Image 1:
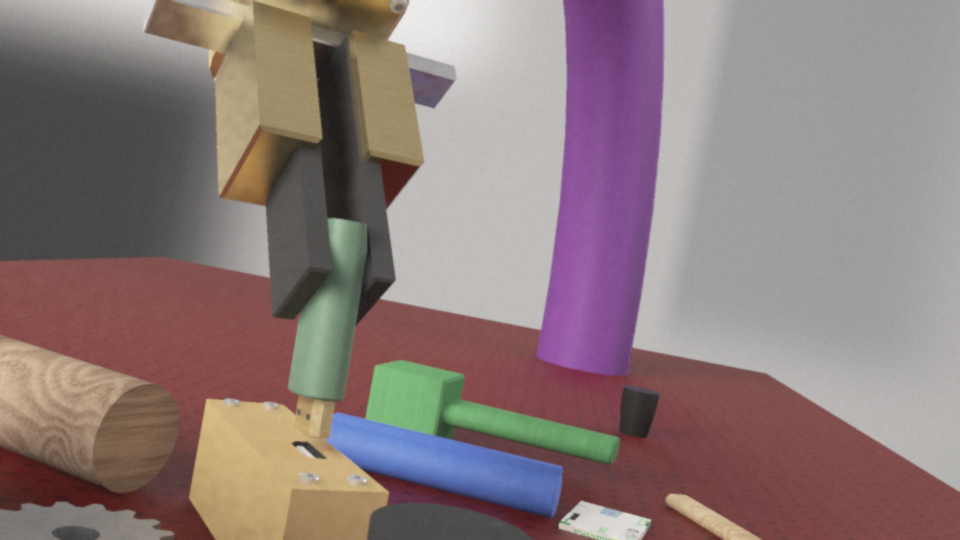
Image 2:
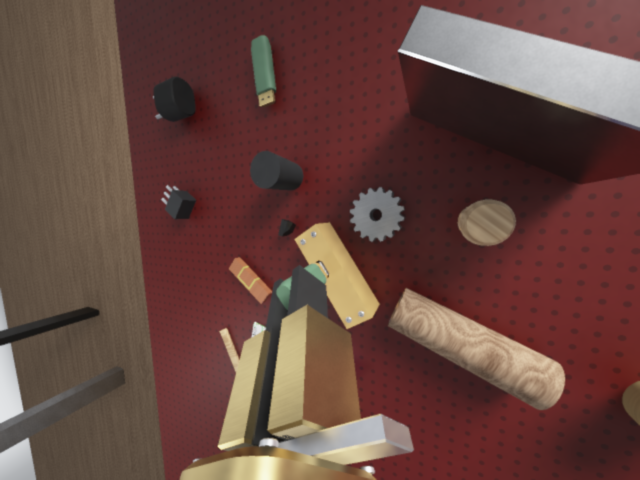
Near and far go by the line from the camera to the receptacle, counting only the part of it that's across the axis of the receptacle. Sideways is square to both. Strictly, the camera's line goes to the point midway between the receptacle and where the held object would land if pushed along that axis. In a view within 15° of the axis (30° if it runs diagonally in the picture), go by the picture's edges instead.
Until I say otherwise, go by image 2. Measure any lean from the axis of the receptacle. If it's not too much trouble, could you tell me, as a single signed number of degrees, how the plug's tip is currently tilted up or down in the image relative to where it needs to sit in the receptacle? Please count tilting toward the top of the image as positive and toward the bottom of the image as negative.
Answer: +5°
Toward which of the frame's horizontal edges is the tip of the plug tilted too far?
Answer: Toward the top edge
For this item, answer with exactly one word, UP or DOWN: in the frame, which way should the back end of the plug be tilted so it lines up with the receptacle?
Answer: UP
